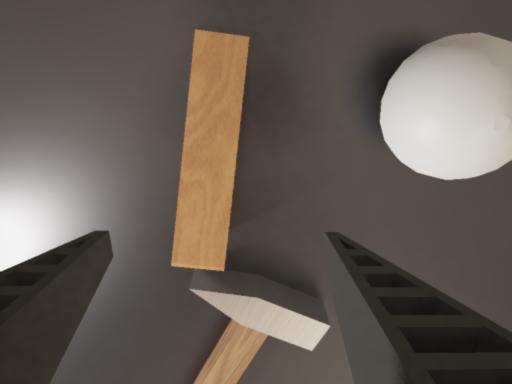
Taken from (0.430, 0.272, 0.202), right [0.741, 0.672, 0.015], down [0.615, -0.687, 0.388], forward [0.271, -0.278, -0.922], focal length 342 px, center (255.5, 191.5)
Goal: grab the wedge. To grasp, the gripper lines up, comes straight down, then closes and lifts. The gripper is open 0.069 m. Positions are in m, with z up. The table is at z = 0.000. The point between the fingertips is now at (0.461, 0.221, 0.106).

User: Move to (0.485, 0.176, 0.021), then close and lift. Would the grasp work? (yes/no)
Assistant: yes
